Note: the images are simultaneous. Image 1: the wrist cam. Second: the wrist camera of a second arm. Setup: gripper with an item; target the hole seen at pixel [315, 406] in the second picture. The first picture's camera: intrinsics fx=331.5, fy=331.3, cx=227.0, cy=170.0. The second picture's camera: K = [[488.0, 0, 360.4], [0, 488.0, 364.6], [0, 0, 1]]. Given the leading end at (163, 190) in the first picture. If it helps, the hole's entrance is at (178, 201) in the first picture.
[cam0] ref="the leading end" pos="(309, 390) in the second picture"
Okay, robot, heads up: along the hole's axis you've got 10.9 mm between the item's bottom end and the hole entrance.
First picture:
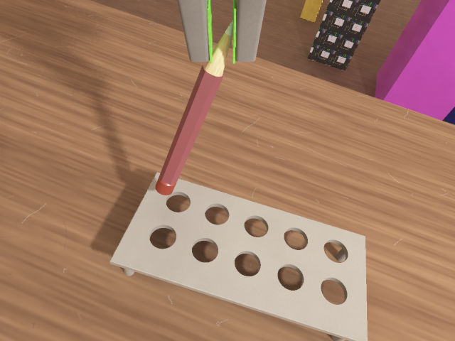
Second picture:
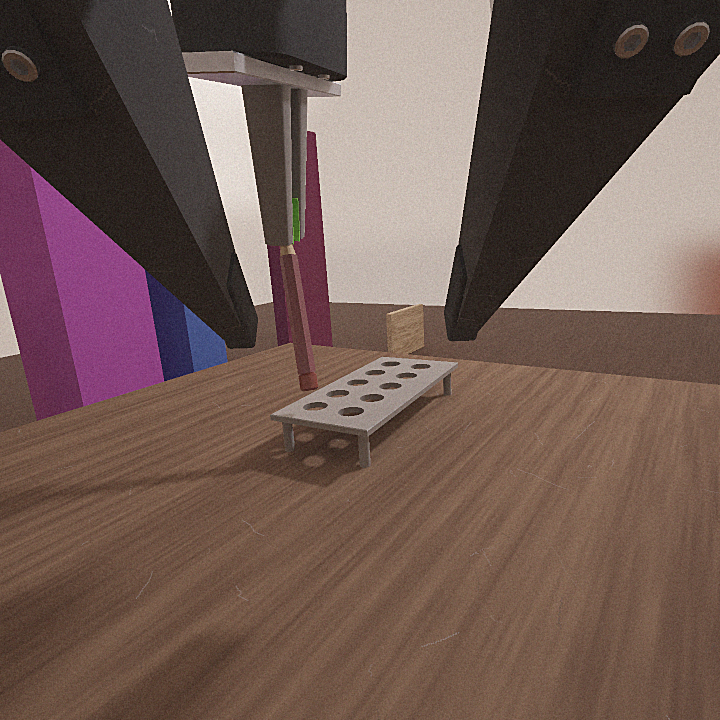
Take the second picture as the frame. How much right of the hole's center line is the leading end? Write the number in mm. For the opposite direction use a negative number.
-1.9
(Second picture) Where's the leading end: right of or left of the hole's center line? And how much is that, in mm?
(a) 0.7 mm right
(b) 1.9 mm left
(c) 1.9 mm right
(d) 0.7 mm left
b
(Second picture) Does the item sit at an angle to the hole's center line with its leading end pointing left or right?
right
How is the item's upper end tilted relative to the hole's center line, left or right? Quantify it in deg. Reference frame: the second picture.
4 deg left
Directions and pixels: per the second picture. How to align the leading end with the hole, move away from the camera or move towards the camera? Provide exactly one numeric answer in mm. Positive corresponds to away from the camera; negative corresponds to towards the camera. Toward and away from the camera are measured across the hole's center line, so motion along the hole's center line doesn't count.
7.3
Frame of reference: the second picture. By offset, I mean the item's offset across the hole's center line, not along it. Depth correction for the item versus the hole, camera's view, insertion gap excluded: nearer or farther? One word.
farther
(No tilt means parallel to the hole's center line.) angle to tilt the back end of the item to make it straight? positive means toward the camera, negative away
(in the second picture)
+17°
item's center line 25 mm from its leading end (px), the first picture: (179, 152)
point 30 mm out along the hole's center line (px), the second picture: (309, 348)
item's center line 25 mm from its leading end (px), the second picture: (301, 339)
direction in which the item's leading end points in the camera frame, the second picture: [0.16, 0.99, -0.03]
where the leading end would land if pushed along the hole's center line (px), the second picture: (311, 411)
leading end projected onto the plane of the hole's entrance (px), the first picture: (163, 202)
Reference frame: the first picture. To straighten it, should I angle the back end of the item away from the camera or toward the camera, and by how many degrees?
Toward the camera, 9 degrees
